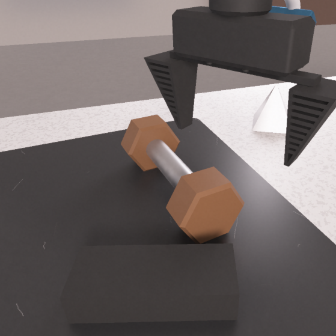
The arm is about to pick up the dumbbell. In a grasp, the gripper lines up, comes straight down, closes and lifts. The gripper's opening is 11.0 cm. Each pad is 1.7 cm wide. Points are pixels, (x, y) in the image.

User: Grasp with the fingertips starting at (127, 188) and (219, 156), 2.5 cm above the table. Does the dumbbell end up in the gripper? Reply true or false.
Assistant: true
